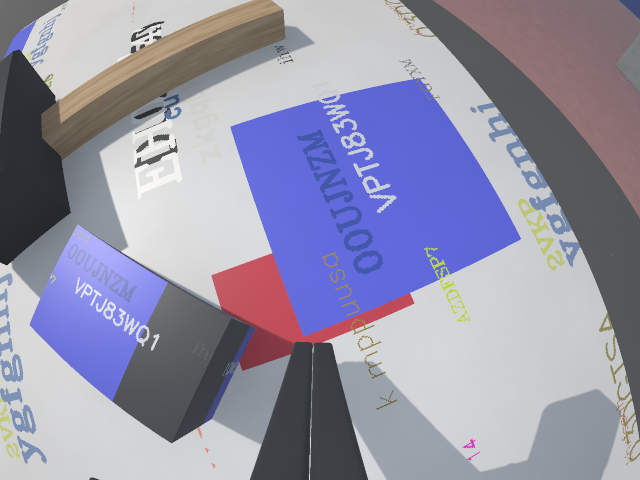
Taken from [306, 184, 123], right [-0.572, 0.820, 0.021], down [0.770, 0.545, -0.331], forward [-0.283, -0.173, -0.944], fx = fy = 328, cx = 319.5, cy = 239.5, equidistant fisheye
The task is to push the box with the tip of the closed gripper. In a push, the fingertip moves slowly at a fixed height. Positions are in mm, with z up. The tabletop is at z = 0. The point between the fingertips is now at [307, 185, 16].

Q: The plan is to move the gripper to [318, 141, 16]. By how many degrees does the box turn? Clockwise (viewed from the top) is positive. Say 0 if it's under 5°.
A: -18

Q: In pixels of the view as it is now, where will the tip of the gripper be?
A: [190, 300]

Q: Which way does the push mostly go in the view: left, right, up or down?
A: left

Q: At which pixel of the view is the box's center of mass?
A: [140, 330]

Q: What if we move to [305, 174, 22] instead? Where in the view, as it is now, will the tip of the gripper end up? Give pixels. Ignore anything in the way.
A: [285, 327]

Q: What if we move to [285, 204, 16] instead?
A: [399, 329]

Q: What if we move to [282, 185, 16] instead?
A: [356, 292]
